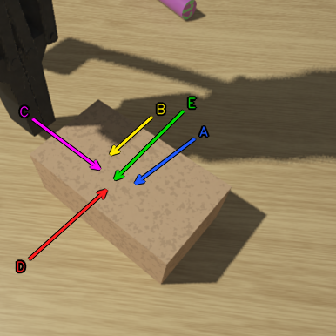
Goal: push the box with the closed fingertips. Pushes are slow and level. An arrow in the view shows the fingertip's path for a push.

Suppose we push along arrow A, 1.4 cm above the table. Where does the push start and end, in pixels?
From (194, 139) to (136, 182)

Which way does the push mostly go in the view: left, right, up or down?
left

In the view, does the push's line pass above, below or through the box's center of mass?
Through it

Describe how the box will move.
It slides along with almost no turn.
